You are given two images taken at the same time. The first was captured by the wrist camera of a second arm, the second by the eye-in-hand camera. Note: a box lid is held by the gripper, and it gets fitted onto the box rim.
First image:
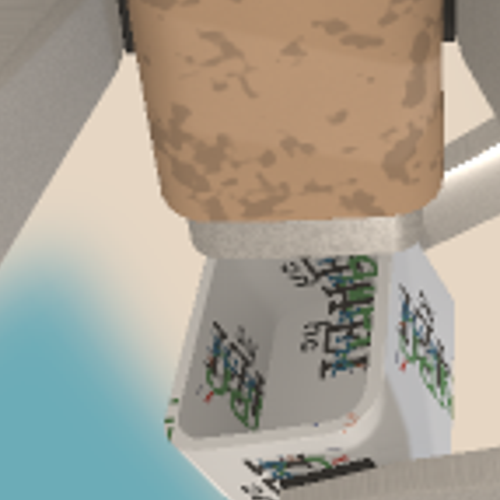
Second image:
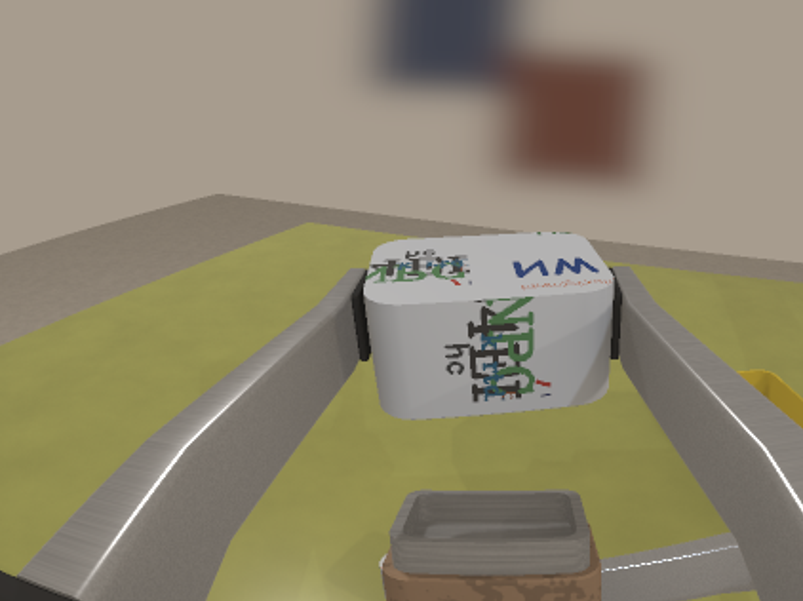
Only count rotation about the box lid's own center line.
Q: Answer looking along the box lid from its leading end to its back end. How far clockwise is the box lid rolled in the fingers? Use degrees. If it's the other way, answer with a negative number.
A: 8
